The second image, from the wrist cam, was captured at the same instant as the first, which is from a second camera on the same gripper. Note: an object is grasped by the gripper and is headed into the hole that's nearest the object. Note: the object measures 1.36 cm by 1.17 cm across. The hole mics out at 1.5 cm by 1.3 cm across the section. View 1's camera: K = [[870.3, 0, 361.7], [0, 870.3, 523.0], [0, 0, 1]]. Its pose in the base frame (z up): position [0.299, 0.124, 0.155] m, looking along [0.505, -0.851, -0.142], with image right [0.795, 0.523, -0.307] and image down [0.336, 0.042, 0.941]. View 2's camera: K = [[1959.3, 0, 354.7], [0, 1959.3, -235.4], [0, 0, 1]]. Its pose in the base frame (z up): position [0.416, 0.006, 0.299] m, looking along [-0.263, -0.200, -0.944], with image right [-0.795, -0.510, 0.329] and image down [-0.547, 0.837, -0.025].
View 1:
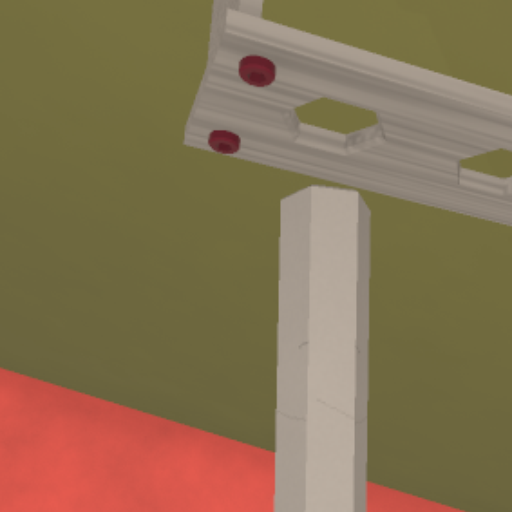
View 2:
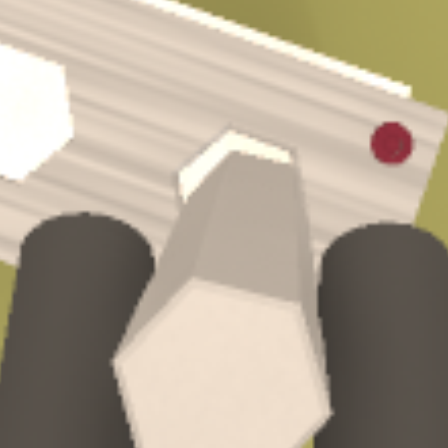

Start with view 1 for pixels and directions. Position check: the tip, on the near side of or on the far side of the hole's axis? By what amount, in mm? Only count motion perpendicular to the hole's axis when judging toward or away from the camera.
0 mm
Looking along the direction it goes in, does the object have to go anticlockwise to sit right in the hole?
No
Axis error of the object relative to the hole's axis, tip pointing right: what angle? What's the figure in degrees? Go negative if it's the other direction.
-4
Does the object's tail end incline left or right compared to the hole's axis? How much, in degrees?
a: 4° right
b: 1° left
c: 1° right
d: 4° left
a
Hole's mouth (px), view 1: [334, 128]
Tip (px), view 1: [326, 202]
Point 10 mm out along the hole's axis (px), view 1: [329, 193]
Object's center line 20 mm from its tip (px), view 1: [323, 335]
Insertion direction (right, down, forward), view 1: [0.08, -0.99, 0.06]
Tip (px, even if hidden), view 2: [248, 210]
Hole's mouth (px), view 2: [240, 196]
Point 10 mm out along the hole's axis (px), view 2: [245, 206]
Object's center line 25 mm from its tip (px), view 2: [244, 239]
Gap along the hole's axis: 12 mm
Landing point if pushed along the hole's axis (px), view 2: [243, 199]
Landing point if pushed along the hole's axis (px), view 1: [332, 127]
